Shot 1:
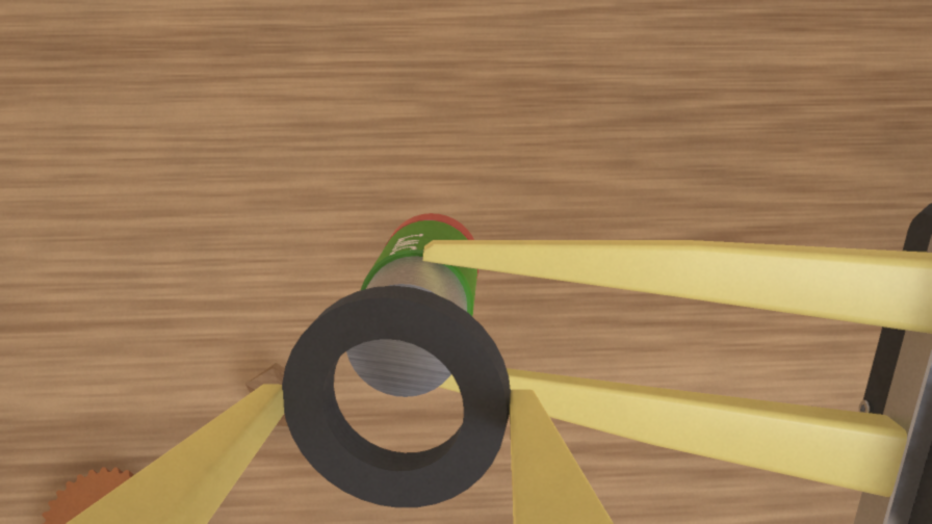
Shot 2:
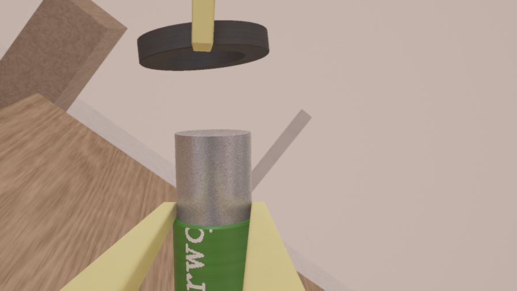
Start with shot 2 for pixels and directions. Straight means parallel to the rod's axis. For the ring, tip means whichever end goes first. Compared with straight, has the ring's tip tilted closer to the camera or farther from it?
Closer to the camera.
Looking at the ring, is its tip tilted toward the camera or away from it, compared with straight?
toward
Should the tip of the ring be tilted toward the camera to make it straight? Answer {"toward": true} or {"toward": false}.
{"toward": false}
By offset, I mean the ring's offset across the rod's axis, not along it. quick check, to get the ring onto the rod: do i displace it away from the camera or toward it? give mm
away from the camera, 1.9 mm
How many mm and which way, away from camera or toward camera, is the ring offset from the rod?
1.9 mm toward the camera.
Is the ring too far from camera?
No
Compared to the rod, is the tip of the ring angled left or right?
Right.
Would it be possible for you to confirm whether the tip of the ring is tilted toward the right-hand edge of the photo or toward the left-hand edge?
It is tilted toward the right-hand edge.
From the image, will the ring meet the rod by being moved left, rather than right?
No
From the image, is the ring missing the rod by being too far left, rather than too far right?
Yes
